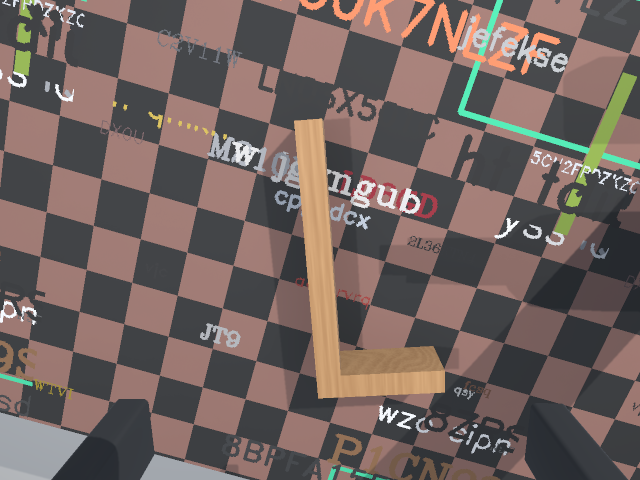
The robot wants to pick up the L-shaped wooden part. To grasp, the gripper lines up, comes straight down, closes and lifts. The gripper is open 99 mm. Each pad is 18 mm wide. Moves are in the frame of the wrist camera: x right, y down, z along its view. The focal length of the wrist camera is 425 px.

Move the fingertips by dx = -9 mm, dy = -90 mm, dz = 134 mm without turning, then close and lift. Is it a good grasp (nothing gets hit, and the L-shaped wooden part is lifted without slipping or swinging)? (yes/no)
yes

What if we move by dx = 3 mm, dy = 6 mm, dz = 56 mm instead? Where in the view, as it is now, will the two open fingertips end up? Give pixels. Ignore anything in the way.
[216, 380] and [465, 382]

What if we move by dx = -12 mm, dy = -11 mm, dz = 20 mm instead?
[139, 363] and [455, 365]

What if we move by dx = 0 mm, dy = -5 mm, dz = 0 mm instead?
[152, 406] and [526, 411]

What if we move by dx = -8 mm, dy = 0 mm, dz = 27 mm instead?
[159, 391] and [461, 394]

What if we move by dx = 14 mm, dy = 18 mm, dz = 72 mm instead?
[249, 396] and [478, 398]
